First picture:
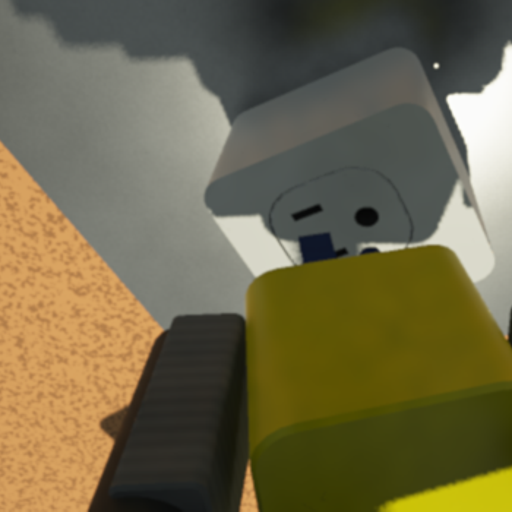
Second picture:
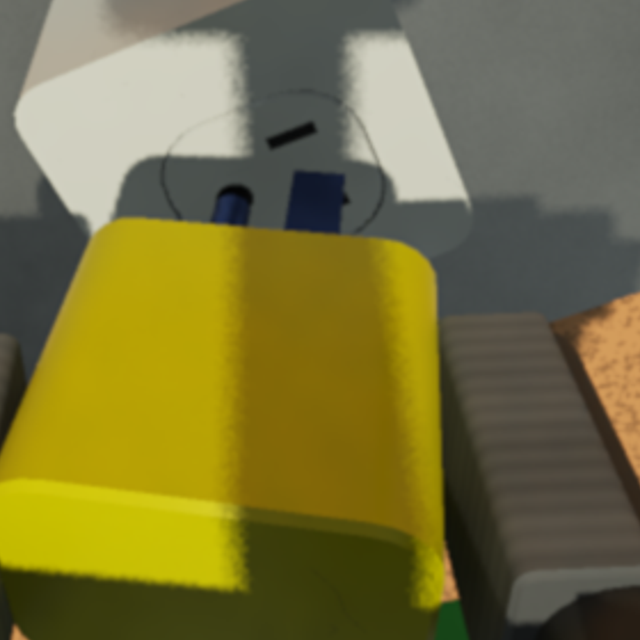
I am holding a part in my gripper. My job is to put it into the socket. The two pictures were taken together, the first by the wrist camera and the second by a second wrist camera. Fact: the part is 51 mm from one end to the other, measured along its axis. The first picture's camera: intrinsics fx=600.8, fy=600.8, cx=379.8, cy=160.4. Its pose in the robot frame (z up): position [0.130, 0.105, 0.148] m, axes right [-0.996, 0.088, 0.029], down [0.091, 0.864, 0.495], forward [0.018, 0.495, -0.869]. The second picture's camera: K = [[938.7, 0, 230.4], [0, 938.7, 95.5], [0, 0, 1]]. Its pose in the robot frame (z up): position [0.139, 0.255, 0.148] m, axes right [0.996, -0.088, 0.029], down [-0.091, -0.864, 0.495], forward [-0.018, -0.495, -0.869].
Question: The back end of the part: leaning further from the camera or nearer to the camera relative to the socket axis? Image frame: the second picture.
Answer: Further

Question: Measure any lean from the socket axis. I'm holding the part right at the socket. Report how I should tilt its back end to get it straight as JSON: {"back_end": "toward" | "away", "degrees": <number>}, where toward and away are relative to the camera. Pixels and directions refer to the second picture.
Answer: {"back_end": "toward", "degrees": 3}

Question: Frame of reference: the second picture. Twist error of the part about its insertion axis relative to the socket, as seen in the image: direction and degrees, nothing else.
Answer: clockwise 22°

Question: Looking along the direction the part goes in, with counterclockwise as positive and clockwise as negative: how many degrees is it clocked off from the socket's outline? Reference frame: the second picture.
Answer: -22°

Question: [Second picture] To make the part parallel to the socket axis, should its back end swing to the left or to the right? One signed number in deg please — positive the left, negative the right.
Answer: -11

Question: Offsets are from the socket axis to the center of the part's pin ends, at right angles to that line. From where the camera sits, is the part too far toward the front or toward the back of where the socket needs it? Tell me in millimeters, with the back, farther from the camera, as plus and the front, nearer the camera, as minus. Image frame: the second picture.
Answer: -2 mm

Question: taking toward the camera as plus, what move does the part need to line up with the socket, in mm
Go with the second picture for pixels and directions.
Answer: -2 mm
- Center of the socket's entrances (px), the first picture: (341, 226)
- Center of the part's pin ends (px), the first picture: (341, 258)
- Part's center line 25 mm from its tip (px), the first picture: (365, 343)
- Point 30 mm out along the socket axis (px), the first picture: (337, 329)
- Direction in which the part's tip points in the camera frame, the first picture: [-0.22, -0.42, 0.88]
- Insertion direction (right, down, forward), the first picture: [-0.03, -0.49, 0.87]
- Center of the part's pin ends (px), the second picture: (278, 210)
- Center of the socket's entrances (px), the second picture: (274, 184)
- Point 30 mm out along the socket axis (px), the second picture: (293, 342)
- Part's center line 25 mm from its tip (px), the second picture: (250, 363)
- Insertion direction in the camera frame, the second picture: [-0.03, -0.49, 0.87]
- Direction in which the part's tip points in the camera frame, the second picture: [0.16, -0.55, 0.82]
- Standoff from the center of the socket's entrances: 9 mm
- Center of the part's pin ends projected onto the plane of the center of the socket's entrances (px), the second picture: (273, 173)
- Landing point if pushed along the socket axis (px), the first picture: (342, 233)
